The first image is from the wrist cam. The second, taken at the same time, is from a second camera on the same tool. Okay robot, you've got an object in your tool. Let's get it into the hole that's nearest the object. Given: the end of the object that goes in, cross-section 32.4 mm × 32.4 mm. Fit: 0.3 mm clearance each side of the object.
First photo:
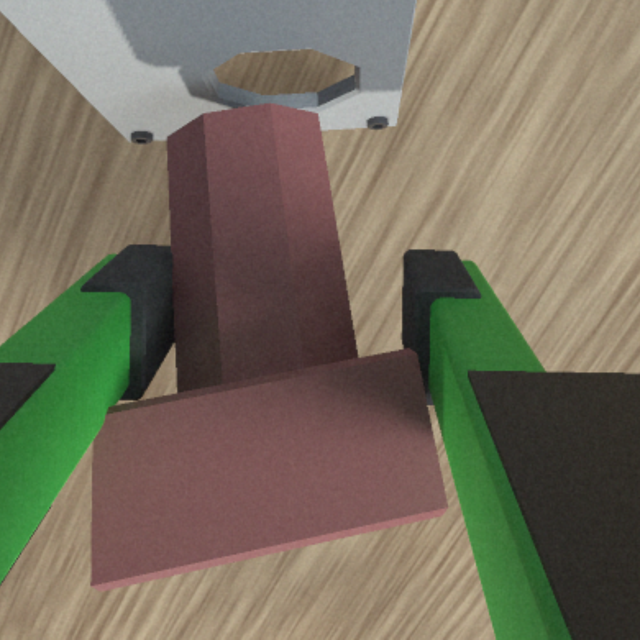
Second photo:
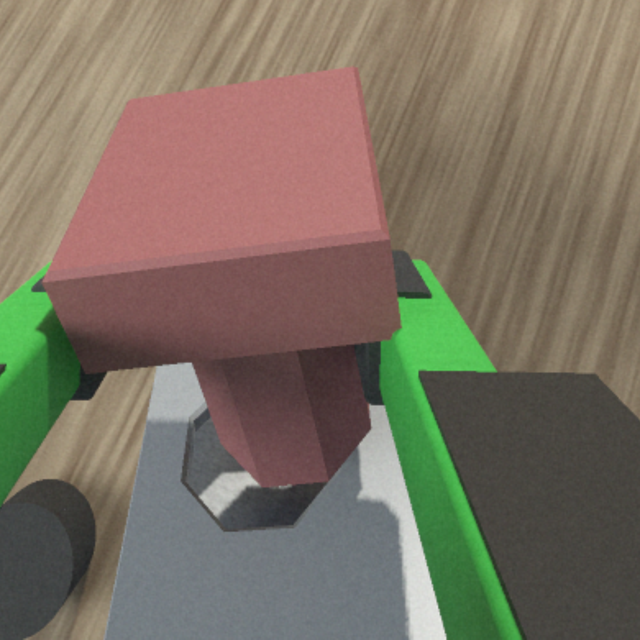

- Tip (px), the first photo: (247, 135)
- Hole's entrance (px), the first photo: (284, 85)
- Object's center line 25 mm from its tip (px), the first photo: (259, 250)
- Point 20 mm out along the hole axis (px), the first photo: (285, 170)
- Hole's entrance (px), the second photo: (261, 442)
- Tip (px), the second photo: (295, 406)
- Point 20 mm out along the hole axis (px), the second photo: (254, 385)
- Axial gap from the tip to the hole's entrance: 11.5 mm
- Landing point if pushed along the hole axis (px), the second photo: (298, 437)
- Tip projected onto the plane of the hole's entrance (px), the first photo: (247, 88)

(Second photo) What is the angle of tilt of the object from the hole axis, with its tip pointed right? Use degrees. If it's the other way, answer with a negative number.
6
